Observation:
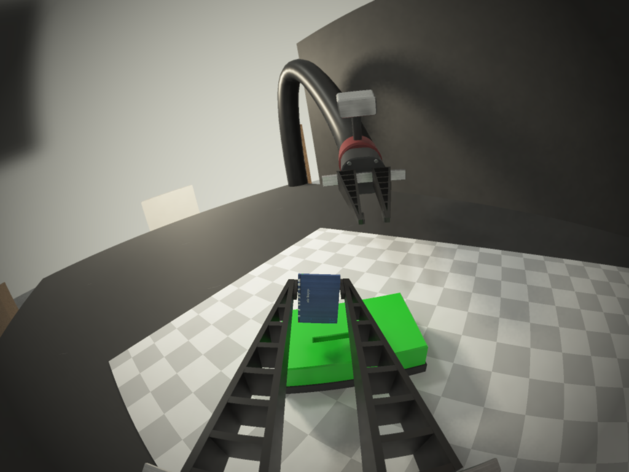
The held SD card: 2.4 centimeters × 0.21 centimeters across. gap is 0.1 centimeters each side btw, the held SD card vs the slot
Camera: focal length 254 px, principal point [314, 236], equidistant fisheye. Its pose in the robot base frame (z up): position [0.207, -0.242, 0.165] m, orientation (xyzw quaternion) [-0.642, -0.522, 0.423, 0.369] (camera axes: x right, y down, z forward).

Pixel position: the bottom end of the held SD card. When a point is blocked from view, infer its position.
[317, 322]
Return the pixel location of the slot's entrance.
[334, 337]
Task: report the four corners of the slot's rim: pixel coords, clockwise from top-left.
[313, 337], [354, 331], [355, 336], [313, 342]
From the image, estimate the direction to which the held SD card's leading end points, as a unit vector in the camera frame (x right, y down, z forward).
[-0.03, 0.97, 0.22]
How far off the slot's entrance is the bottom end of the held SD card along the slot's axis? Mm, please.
9 mm
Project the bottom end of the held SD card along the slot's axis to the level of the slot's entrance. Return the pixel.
[319, 333]
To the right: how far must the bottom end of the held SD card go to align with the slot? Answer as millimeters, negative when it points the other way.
8
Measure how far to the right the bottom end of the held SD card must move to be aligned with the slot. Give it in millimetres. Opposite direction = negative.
8
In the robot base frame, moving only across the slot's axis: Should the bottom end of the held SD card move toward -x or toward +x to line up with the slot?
+x
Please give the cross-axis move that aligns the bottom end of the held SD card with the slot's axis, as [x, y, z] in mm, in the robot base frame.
[6.0, 8.3, 0.0]
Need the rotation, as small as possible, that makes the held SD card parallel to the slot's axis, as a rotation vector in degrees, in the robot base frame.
[11, 8, 0]
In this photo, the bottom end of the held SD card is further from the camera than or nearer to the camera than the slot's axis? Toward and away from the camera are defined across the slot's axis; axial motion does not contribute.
Further
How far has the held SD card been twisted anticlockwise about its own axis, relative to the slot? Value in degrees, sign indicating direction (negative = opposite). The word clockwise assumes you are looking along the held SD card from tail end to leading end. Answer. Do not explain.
-2
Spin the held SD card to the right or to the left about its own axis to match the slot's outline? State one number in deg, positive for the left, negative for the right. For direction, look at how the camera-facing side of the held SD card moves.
-2
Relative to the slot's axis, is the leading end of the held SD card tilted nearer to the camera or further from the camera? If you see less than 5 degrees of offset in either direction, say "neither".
Nearer
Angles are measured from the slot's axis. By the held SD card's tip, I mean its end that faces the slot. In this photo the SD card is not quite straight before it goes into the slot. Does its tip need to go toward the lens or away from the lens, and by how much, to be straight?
Away from the lens, 8°
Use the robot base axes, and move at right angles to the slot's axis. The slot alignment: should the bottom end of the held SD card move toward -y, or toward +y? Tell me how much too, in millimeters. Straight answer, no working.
8 mm +y
